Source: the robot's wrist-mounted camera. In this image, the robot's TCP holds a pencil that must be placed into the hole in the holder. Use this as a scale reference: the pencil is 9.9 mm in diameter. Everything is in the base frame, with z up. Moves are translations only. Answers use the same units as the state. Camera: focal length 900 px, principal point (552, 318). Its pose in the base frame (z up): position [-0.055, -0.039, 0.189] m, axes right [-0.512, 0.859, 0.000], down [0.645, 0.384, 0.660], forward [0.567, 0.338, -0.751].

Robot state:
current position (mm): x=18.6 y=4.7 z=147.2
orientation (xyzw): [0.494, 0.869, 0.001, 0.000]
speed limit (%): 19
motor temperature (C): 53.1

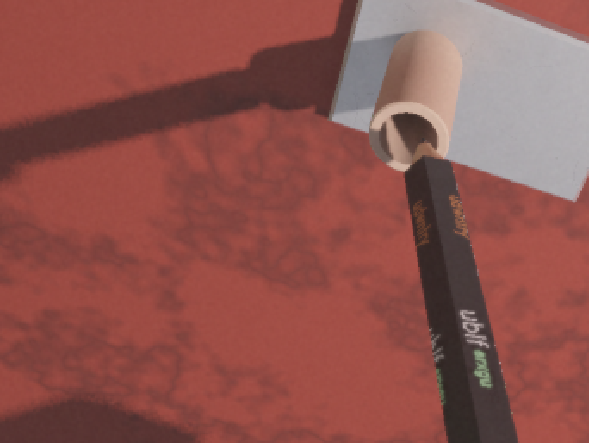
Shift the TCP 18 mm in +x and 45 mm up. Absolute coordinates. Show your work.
Now at x=18.6 y=4.7 z=147.2
Move by x=18.0 y=0.0 z=45.0
x: 18.6 + 18.0 = 36.6
y: 4.7 + 0.0 = 4.7
z: 147.2 + 45.0 = 192.2
Answer: x=36.6 y=4.7 z=192.2

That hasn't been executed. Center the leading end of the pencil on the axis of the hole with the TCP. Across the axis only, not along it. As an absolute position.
x=20.5 y=2.5 z=147.2
